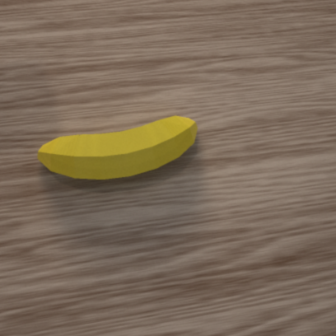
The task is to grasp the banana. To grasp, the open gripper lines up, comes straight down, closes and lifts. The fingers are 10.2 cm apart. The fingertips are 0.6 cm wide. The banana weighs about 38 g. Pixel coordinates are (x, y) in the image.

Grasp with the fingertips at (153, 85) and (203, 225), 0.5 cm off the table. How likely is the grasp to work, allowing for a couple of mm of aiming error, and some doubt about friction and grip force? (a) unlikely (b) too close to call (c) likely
c
